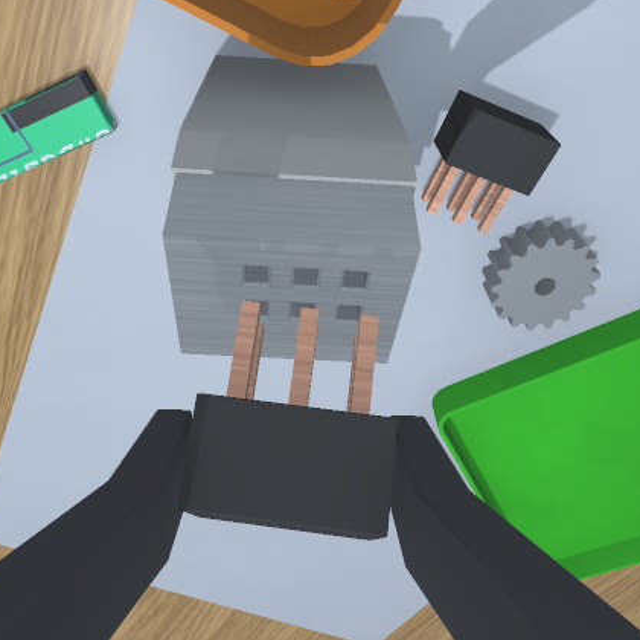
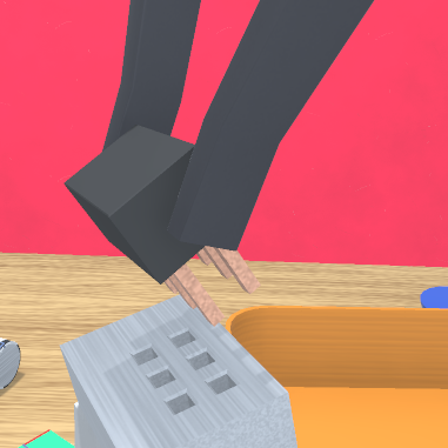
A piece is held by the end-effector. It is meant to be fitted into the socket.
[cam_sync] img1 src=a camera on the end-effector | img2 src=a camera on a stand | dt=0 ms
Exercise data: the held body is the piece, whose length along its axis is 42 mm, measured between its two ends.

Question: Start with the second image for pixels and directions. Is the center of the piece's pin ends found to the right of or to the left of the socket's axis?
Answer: right

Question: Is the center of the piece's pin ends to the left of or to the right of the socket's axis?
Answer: right

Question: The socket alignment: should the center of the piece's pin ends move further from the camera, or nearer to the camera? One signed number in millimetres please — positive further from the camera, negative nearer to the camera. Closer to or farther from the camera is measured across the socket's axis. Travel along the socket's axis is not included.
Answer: -4

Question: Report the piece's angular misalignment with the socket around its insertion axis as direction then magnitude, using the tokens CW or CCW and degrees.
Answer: CCW 2.0

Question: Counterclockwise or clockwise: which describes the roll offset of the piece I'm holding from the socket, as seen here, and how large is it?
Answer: Counterclockwise, 2.0°.

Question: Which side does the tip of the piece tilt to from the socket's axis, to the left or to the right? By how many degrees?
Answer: 20.6 degrees right

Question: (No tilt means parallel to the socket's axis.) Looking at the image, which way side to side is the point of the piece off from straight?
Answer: Right
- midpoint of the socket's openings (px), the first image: (304, 296)
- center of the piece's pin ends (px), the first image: (309, 322)
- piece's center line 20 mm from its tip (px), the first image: (297, 414)
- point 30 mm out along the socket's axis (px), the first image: (302, 396)
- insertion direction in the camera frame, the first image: [0.02, -0.81, 0.59]
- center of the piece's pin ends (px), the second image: (212, 287)
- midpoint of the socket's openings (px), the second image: (181, 367)
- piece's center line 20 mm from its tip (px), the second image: (172, 232)
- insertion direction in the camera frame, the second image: [0.20, 0.89, 0.42]
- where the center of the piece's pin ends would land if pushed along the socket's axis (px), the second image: (225, 348)
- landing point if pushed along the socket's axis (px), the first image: (310, 256)
